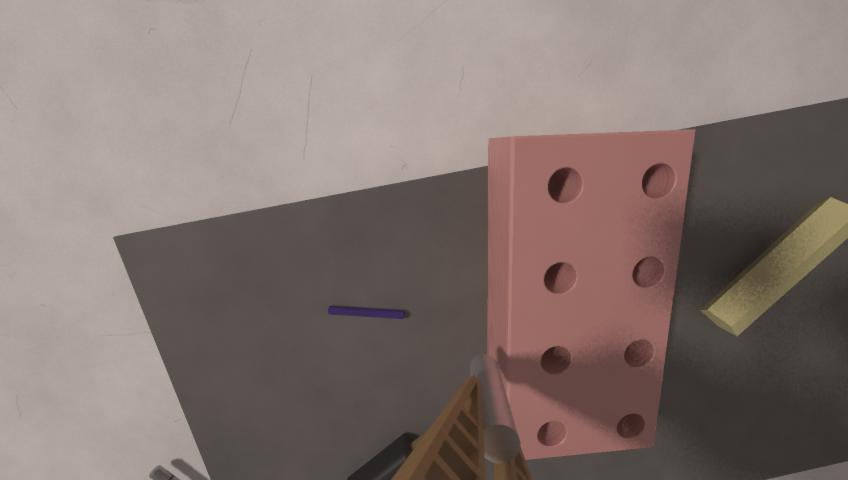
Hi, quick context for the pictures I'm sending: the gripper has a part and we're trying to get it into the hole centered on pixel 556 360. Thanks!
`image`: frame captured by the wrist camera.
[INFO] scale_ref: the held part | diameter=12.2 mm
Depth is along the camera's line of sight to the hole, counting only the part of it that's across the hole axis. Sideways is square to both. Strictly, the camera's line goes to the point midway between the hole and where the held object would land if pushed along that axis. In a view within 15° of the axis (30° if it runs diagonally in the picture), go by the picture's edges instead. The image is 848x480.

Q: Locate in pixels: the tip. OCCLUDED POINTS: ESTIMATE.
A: (483, 367)
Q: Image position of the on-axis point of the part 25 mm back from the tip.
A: (490, 397)
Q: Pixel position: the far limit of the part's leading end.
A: (490, 379)
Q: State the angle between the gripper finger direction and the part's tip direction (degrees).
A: 7
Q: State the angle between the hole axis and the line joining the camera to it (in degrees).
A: 39
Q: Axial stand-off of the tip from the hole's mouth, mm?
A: 2.8 mm
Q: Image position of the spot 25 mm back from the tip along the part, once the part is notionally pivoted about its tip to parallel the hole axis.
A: (500, 406)
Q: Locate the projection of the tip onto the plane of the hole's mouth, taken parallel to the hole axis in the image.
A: (482, 363)
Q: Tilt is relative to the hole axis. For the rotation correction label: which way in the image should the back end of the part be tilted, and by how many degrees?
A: Right, 3°
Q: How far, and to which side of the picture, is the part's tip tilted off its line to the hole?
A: 3° to the right
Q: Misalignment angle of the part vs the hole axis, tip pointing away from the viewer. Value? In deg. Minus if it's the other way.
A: +12
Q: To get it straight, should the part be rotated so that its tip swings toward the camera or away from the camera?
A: Toward the camera
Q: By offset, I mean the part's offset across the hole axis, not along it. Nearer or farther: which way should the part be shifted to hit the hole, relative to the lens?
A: Farther
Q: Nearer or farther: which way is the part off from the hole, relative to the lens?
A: Nearer
